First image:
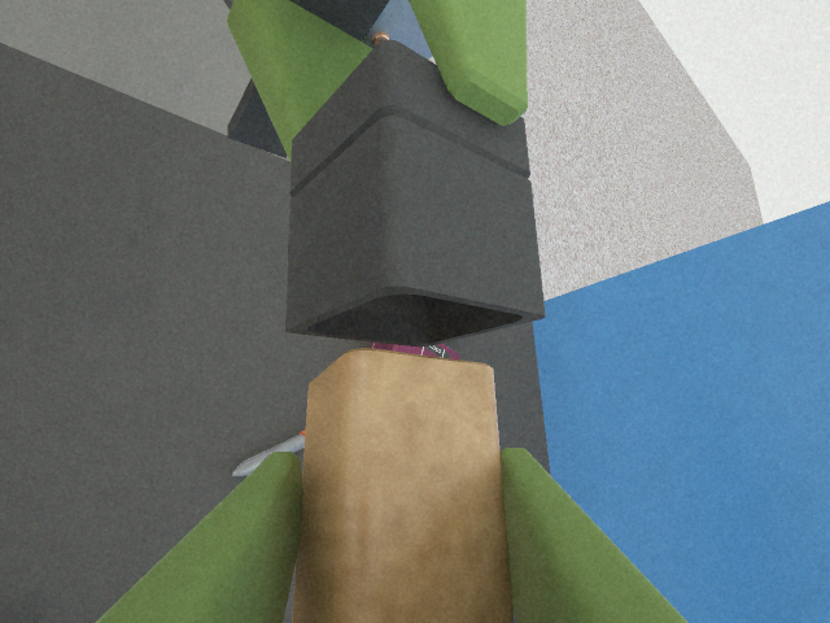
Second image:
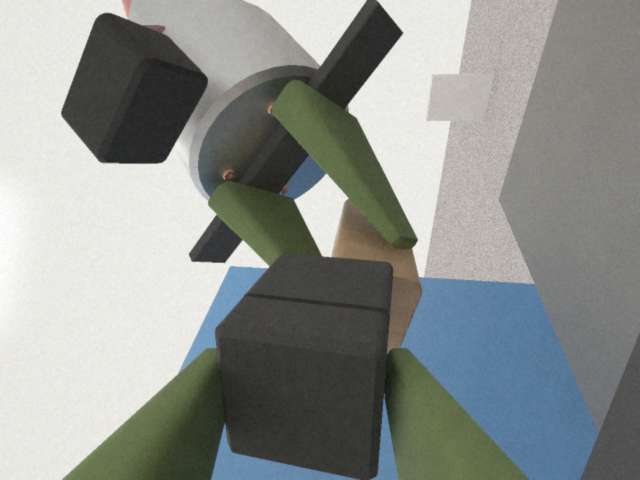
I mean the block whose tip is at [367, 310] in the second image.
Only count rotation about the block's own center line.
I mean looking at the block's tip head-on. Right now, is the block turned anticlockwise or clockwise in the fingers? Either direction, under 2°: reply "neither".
Anticlockwise
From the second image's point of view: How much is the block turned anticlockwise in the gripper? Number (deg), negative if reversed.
27
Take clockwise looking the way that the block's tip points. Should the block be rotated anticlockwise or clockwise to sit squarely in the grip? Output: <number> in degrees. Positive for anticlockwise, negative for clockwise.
27
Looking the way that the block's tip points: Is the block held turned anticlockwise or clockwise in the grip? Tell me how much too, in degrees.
Clockwise, 27°
